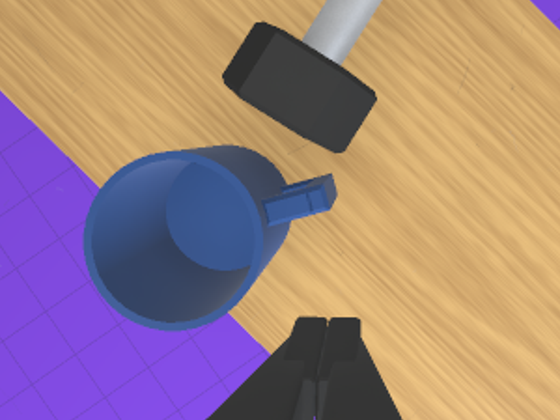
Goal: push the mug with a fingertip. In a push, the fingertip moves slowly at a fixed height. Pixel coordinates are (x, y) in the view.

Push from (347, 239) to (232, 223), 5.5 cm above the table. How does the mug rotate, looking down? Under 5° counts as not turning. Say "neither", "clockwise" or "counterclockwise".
neither
